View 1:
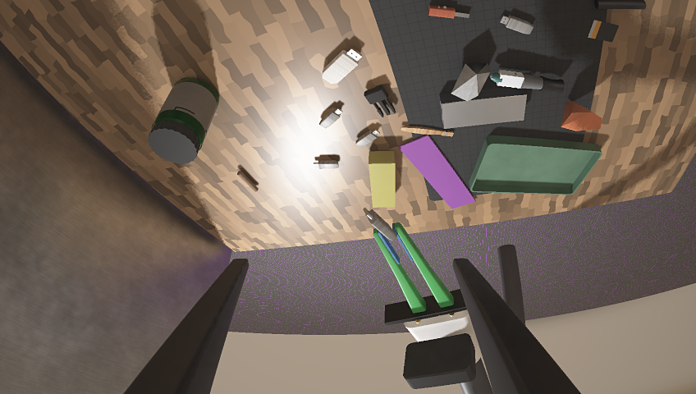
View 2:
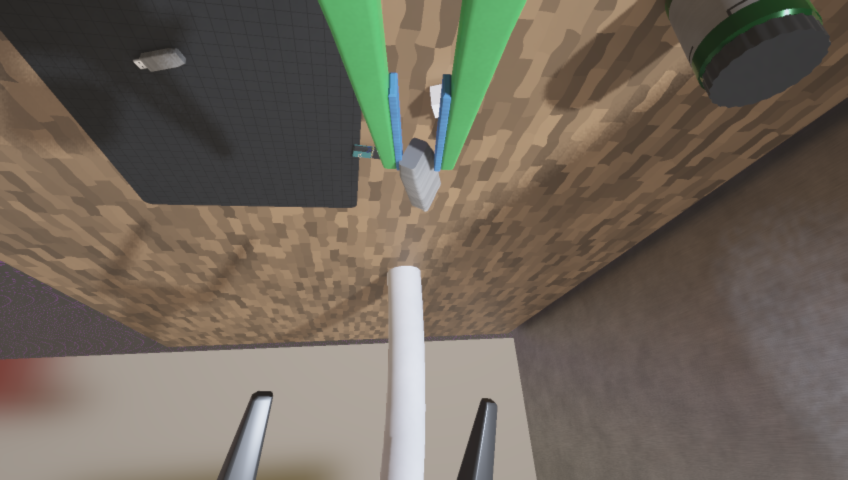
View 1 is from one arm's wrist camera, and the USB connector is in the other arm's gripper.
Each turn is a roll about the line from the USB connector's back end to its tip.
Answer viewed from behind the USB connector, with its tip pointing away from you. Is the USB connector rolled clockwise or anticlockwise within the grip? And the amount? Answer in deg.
Clockwise, 26 deg
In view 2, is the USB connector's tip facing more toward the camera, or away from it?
Away
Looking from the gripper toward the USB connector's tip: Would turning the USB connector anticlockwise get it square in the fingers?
Yes
